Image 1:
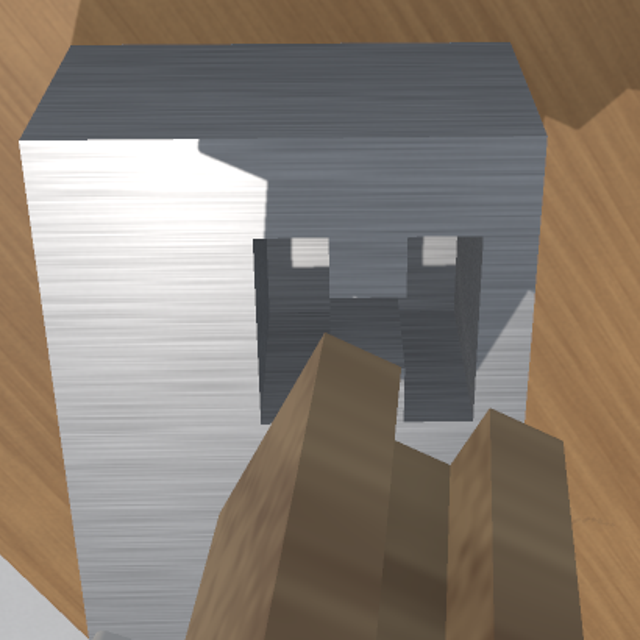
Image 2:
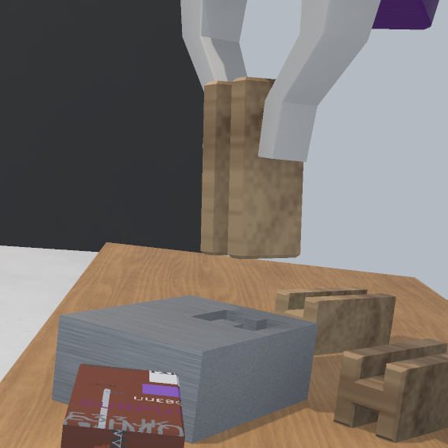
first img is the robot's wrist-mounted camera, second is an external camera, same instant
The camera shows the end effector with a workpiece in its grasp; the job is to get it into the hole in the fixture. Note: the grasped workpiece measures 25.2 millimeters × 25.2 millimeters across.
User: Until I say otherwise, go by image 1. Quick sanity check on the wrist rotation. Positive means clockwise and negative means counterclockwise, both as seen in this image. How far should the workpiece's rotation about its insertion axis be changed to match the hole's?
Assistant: -26°
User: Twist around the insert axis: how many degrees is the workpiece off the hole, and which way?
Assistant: 26°, clockwise
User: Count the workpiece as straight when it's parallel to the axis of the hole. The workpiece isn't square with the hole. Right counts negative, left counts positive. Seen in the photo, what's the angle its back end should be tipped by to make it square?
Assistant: -6°
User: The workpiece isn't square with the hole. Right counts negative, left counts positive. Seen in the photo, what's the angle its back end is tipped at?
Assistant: 6°
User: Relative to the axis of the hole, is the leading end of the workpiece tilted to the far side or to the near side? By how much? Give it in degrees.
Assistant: 0°
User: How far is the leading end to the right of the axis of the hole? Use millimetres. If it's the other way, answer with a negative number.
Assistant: 1.1
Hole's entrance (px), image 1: [367, 333]
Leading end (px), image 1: [386, 470]
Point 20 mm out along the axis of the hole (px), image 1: [374, 444]
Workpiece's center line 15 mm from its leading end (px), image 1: [375, 583]
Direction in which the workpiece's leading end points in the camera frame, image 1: [0.08, -0.45, 0.89]
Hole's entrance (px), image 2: [239, 319]
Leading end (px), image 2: [249, 256]
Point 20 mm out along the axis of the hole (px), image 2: [246, 265]
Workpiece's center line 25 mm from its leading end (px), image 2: [251, 184]
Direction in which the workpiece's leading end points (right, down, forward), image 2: [-0.02, 0.99, 0.12]
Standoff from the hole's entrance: 23.4 mm
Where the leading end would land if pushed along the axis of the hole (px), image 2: [241, 320]
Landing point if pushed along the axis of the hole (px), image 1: [377, 337]
